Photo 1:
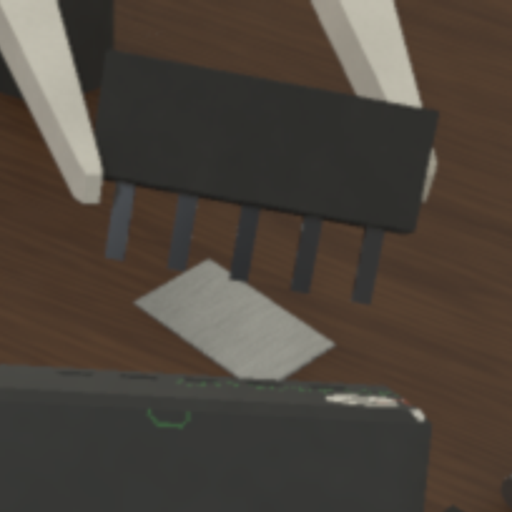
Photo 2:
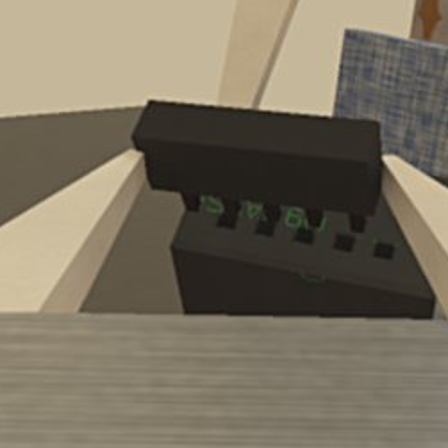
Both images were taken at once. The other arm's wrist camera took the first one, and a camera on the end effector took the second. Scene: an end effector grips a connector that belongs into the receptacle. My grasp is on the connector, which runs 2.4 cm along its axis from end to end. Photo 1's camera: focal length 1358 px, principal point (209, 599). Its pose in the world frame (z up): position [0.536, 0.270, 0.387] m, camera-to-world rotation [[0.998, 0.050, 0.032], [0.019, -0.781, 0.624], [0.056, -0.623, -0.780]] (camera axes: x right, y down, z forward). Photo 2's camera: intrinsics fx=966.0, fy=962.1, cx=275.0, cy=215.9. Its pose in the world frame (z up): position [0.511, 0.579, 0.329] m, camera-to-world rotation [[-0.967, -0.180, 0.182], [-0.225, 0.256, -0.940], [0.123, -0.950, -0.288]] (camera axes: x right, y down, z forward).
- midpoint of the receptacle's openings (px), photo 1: (201, 380)
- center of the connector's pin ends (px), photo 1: (237, 281)
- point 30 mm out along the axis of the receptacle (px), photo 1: (215, 130)
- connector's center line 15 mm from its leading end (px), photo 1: (259, 160)
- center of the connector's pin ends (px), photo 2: (274, 216)
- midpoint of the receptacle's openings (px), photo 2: (304, 234)
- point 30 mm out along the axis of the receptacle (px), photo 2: (302, 132)
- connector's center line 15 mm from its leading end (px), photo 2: (261, 163)
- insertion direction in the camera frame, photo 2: [0.04, 0.61, 0.79]
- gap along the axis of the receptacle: 12.3 mm
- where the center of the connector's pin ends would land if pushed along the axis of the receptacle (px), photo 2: (276, 254)
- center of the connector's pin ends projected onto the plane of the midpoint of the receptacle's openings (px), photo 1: (232, 377)

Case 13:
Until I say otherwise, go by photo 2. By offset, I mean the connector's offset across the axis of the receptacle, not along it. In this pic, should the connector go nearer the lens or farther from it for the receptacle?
Farther

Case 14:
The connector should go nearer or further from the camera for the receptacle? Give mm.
Further, 4.7 mm.

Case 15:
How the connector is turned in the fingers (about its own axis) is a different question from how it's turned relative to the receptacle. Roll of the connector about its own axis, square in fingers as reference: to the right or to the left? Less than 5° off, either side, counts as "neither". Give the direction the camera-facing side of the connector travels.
left

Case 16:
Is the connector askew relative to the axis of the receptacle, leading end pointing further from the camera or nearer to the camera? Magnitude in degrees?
1.0° nearer

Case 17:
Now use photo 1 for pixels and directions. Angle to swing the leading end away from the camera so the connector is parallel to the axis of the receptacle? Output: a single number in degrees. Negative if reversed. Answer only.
1.1

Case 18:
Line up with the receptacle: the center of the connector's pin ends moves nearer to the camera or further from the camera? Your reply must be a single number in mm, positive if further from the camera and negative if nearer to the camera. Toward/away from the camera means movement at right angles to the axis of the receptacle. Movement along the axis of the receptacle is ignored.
-6.2

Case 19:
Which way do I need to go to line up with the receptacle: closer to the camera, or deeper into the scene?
Closer to the camera.

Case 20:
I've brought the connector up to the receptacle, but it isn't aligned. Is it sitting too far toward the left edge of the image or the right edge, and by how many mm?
The right edge, 3.9 mm

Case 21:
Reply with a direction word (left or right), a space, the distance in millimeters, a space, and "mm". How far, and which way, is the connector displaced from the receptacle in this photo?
right 3.9 mm
